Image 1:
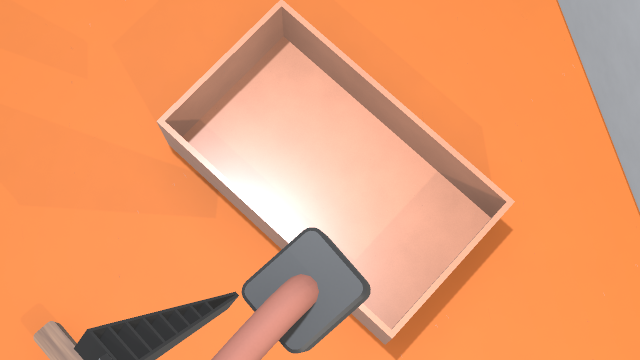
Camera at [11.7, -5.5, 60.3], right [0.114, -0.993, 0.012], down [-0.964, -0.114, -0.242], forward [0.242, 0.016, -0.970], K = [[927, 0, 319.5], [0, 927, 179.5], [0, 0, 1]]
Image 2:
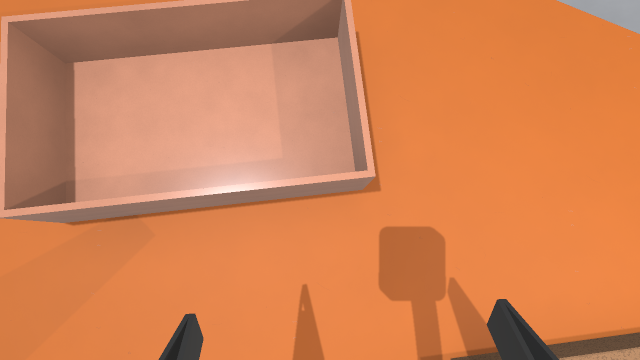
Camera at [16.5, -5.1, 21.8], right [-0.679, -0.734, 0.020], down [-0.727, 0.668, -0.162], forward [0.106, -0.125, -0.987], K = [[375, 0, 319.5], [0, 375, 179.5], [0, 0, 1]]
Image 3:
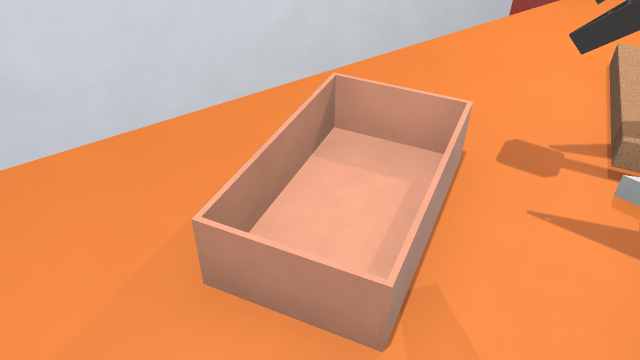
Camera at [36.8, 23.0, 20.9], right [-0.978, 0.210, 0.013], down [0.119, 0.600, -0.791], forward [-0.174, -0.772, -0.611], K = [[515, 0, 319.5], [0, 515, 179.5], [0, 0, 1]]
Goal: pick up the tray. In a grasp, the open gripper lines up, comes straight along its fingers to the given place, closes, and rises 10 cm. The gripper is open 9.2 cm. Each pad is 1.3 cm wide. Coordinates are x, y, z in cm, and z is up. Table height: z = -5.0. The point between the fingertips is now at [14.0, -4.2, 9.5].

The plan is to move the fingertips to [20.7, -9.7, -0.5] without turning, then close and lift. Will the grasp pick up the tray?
Yes
